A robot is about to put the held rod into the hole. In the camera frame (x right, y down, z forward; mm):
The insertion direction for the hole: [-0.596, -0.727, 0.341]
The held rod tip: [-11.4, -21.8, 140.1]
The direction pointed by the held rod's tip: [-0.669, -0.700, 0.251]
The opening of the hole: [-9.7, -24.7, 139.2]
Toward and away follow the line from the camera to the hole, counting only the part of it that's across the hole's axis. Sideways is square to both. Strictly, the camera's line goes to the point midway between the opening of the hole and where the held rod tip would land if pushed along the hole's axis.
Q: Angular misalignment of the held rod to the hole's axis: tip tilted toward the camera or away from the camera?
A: Toward

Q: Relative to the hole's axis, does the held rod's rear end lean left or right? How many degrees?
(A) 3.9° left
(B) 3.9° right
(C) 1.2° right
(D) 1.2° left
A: B

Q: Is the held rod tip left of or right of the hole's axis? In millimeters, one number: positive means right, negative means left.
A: -3.2

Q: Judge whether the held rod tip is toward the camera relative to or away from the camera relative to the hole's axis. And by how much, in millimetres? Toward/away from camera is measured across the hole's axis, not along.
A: 1.1 mm away
